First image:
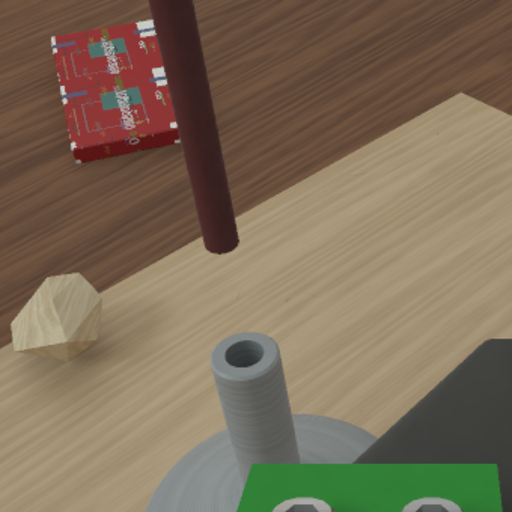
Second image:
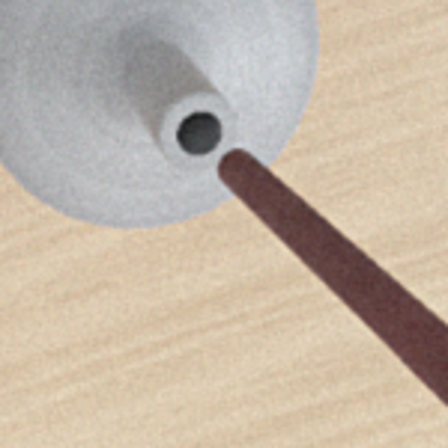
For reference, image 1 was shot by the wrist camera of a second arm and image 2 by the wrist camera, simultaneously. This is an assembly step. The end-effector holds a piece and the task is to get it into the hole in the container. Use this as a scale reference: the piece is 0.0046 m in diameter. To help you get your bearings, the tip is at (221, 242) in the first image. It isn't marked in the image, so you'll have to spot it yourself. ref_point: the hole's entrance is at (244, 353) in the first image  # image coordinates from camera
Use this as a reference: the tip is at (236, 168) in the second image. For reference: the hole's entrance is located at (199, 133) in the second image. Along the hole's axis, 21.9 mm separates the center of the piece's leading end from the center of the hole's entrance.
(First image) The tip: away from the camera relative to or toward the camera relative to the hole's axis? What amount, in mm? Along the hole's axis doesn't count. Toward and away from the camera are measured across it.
toward, 1.4 mm

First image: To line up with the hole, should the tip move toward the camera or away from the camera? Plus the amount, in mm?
away, 1.4 mm

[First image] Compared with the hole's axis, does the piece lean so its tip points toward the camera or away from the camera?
away

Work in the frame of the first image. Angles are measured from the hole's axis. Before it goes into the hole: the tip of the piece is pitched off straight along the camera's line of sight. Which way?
Away from the lens

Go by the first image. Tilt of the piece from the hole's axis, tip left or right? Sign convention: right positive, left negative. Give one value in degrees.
-1

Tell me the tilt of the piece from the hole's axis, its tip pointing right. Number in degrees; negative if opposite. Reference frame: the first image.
-1
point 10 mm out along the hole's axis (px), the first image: (233, 303)
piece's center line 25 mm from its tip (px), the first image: (186, 73)
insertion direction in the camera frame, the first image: [0.02, 0.70, 0.72]
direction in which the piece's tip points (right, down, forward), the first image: [-0.01, 0.65, 0.76]
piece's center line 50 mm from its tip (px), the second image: (357, 280)
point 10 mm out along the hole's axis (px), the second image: (215, 153)
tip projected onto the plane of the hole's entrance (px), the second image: (200, 122)
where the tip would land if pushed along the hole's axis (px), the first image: (247, 359)

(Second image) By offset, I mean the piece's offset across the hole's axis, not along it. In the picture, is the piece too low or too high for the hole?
It's too high in the picture.
